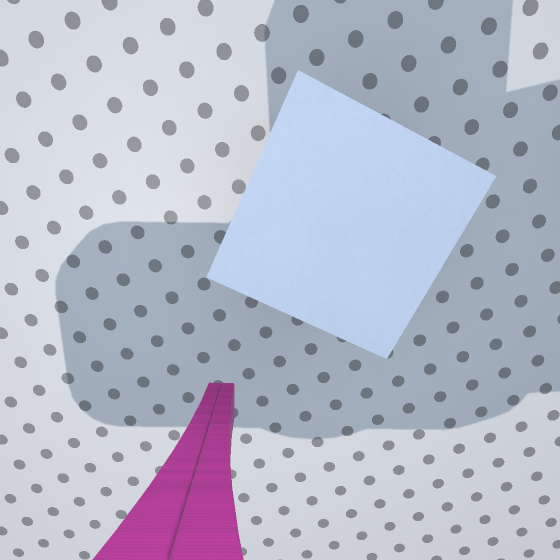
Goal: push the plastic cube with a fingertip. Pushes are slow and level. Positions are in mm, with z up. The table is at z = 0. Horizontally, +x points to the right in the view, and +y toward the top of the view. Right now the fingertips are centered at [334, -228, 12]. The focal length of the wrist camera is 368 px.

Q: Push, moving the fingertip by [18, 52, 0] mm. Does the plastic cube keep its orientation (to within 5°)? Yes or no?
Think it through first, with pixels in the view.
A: The push goes from [222, 397] to [293, 193].
In the view, it goes mostly up.
The center of mass is at [331, 219].
The push's line passes left of the center of mass.
Pushing up, left of the center of mass, turns it clockwise.
Answer: No
